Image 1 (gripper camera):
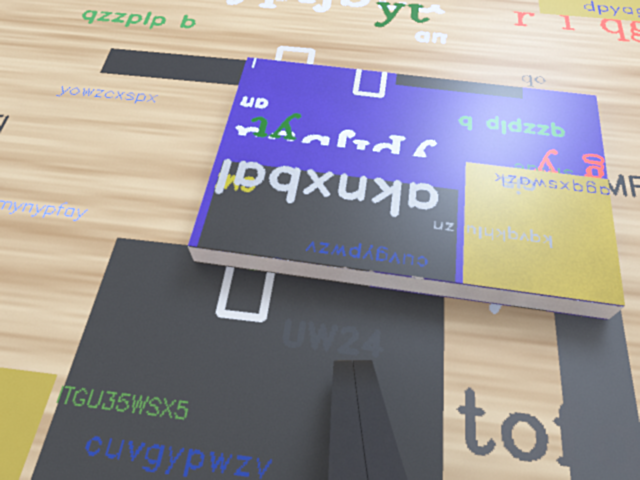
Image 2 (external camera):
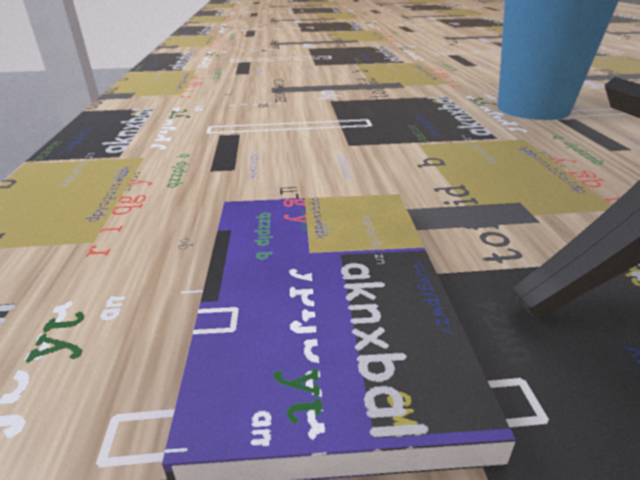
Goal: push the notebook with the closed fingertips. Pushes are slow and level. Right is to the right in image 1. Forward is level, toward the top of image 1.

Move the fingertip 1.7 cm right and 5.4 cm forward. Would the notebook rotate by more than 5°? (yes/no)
no

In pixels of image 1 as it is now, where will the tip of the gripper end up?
(397, 207)

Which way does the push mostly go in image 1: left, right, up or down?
up

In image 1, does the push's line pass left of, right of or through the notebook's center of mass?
Through it

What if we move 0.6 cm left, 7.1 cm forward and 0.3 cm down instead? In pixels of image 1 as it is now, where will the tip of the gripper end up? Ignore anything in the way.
(328, 173)

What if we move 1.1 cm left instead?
(313, 369)

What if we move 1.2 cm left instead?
(308, 369)
